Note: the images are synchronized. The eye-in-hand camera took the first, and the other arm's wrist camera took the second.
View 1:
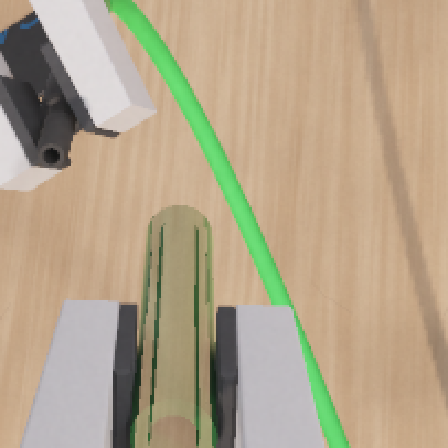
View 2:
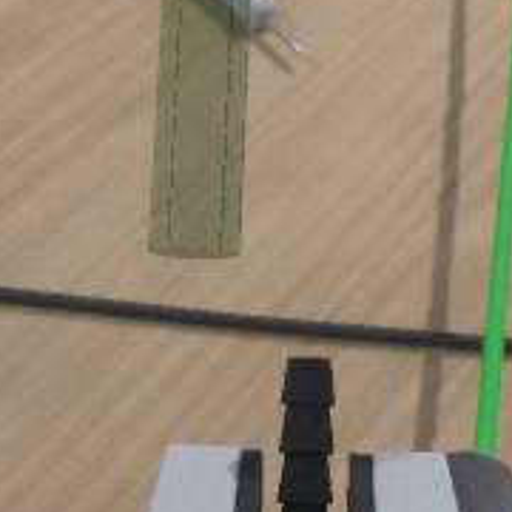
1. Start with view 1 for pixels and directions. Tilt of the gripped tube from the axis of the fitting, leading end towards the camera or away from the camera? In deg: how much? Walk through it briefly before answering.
Leading end at (179, 234)
30 mm back along its center line: (176, 342)
If it were straight, that would be at (176, 342)
The difference has a component of 0.0 px away from the camera
At about 7.69 px/mm, that's 0.0 / 7.69 = 0.0 mm
Its back end leans asin(0.0 / 30) = 0° that way
Answer: 0 degrees

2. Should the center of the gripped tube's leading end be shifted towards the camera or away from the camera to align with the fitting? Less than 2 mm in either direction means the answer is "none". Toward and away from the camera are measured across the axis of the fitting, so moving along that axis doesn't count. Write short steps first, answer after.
View 1: leading end at (179, 234), fitting at (51, 156)
View 2: leading end at (194, 253), fitting at (309, 358)
Let g be the gap along the axis, d the offset away from view 1's camera, and s the offset to the right in view 1
s ≈ 19.4 mm
In view 1 it looks 5.9 mm out along the axis: 0.38 g + 0.92 d - 0.11 s = 5.9
In view 2 it looks 9.8 mm out along the axis: 1.0 g - 0.05 d - 0.05 s = 9.8
Solving: g = 11.0 mm, d = 4.2 mm
Answer: Towards
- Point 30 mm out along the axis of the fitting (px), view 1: (27, 246)
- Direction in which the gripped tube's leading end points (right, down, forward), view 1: [0.01, -0.26, 0.96]
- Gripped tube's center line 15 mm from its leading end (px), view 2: (201, 104)
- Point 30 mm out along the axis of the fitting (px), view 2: (320, 29)
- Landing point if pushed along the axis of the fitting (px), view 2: (188, 366)
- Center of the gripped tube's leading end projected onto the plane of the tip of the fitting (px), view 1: (180, 202)

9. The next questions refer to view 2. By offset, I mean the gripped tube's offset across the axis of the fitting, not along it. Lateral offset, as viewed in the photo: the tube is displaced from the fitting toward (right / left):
Left

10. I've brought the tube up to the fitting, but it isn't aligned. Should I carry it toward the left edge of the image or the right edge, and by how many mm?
The right edge, 11.1 mm
